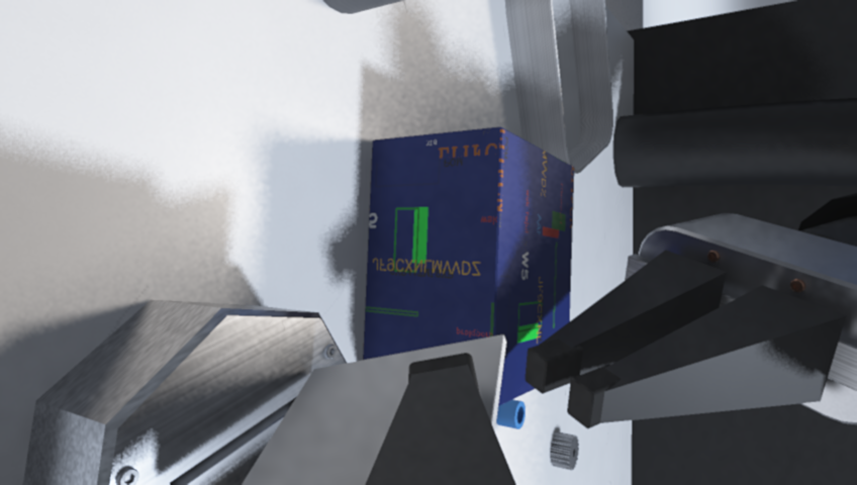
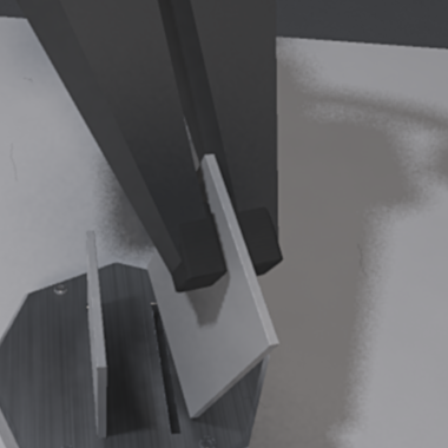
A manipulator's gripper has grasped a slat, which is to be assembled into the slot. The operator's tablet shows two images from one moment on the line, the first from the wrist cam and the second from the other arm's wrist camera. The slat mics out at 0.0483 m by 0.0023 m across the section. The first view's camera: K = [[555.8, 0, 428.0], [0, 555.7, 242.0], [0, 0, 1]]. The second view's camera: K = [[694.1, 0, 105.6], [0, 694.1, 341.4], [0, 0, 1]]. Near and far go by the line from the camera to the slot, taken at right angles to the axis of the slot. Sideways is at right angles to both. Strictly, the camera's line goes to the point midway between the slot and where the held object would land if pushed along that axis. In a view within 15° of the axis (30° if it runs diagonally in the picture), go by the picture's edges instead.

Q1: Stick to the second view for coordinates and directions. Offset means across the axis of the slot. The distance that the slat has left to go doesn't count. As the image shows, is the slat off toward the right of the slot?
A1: Yes

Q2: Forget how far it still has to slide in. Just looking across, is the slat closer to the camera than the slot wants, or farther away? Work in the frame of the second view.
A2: farther away

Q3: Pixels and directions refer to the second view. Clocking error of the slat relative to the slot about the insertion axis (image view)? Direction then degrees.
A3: CCW 11 deg

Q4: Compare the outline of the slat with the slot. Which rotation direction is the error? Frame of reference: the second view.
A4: Counterclockwise

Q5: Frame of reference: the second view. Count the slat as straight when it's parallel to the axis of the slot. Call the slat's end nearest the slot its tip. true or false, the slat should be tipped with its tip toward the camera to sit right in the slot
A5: true

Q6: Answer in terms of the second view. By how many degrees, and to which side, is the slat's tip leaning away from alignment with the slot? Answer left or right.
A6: 13 degrees, left

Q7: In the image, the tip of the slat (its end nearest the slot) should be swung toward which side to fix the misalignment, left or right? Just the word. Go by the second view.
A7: right
